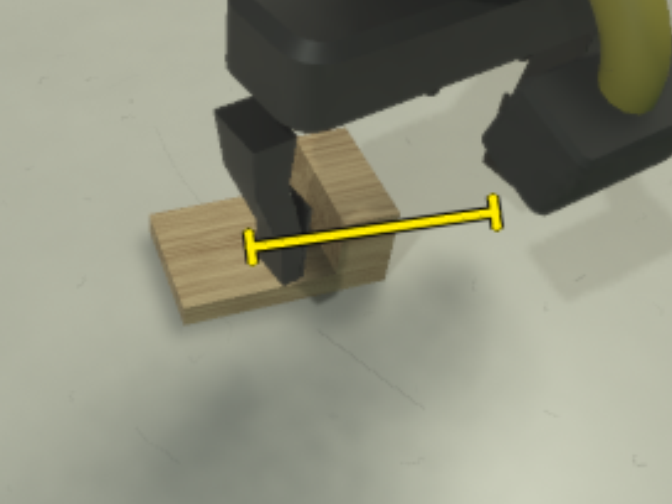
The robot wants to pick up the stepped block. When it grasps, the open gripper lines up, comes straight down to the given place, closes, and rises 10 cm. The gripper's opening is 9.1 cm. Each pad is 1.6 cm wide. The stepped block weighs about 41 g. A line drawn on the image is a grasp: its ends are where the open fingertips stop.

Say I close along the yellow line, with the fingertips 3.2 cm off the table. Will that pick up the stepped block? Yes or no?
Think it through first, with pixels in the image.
Open fingertips: (250, 247) and (494, 212)
Way in: clear.
The fingers overlap it by 0.4 cm from their tips.
Width at the pads: 2.1 cm
Once gripped, the pads press on it head-on.
Weight: about 41 g
Center of mass: (295, 227), 2.9 cm horizontally from the middle of where it's gripped
The pads can hold that.
Answer: Yes
